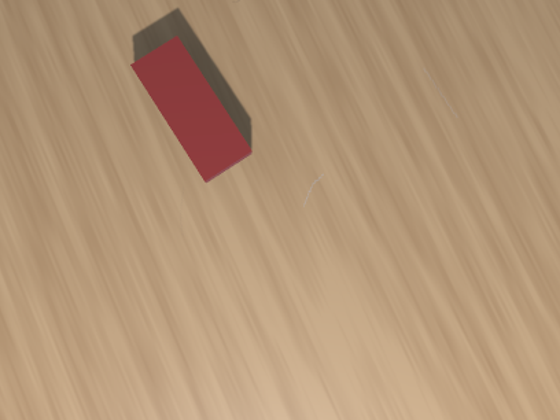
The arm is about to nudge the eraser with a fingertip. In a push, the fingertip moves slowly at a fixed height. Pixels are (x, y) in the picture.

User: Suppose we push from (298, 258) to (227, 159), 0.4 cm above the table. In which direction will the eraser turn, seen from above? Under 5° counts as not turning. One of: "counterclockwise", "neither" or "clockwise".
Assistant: neither
